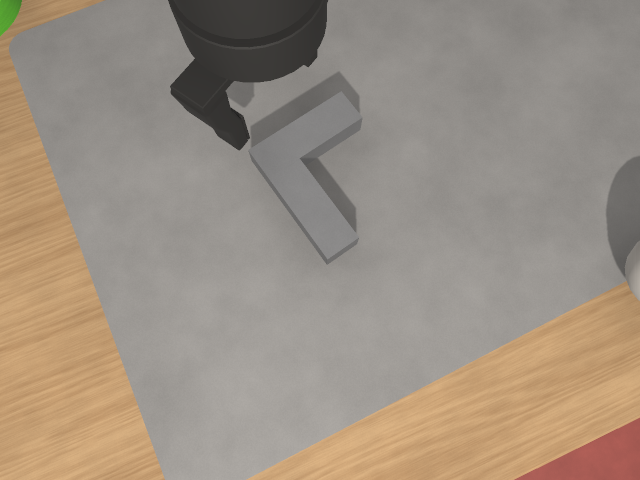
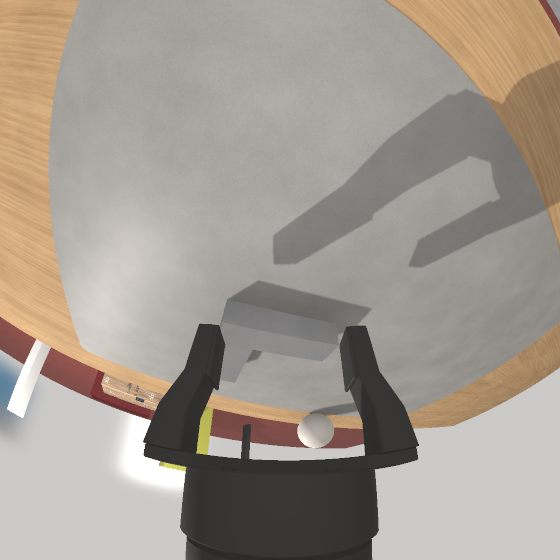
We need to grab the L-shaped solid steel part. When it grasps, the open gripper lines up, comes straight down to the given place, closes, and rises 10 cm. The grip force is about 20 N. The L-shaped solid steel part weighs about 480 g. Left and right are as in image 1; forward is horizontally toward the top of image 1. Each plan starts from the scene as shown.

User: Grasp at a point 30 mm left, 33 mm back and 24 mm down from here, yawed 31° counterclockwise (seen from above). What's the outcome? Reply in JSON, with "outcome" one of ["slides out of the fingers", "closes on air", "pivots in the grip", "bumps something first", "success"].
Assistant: {"outcome": "closes on air"}

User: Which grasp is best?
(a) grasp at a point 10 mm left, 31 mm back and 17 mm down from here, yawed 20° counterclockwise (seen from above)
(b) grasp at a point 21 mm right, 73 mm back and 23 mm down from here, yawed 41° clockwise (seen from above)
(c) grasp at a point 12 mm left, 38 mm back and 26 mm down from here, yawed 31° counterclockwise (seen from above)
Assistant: (b)

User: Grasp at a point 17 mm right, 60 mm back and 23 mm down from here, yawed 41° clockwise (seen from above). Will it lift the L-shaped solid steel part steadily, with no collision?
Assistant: Yes.
